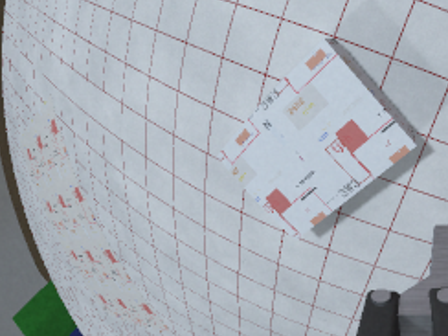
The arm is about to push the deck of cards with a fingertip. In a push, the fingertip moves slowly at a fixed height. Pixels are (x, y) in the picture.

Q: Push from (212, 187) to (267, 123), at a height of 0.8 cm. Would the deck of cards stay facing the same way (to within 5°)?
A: No
